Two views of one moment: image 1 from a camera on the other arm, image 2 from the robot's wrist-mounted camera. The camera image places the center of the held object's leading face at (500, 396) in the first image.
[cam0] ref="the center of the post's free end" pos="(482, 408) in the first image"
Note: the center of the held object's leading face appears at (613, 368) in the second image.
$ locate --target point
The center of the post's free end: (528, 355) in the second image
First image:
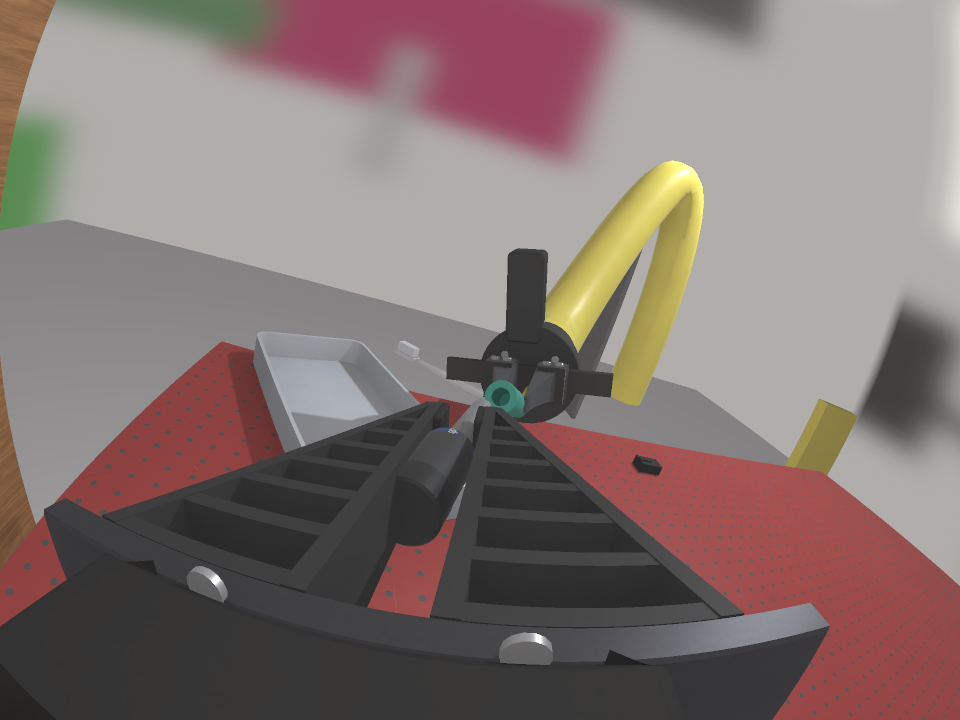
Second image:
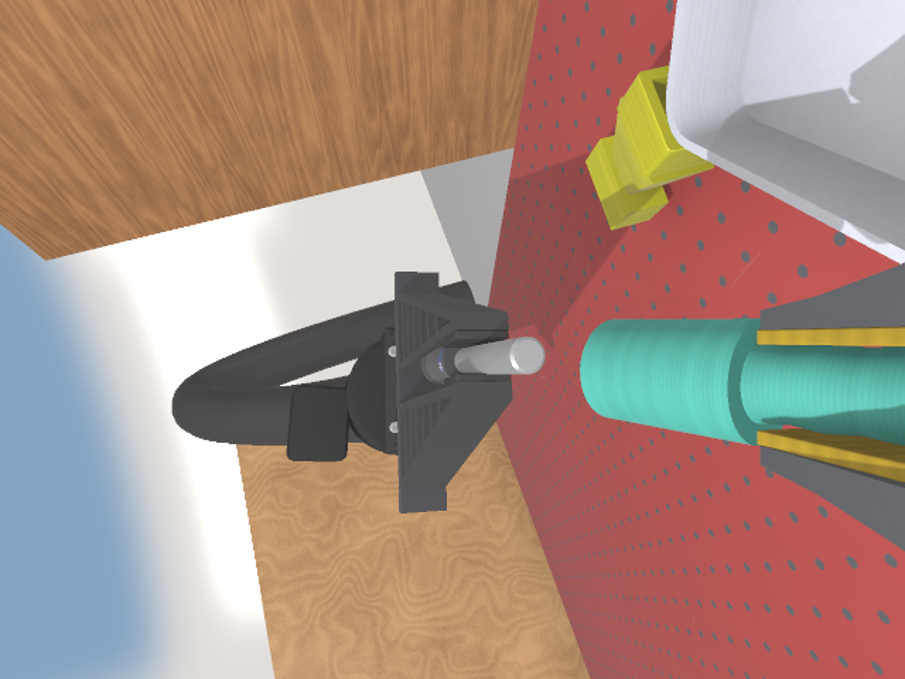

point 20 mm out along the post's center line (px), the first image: (490, 397)
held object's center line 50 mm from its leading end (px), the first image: (517, 408)
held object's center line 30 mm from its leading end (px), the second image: (823, 387)
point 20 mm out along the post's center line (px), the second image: (569, 351)
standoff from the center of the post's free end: 31.6 mm
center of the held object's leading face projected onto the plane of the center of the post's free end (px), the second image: (538, 369)
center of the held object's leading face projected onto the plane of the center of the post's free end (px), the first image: (489, 414)
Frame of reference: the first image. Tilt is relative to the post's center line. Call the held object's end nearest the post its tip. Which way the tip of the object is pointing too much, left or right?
It points too much to the left.
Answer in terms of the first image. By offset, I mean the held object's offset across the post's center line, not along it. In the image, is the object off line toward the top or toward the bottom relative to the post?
Toward the bottom
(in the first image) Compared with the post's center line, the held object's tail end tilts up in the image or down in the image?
down
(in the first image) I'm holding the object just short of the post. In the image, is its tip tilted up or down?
Up
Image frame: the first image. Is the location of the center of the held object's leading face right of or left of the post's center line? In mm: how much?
right, 3.0 mm
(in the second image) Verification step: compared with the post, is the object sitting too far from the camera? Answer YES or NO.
YES
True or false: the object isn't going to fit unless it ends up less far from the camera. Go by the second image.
True
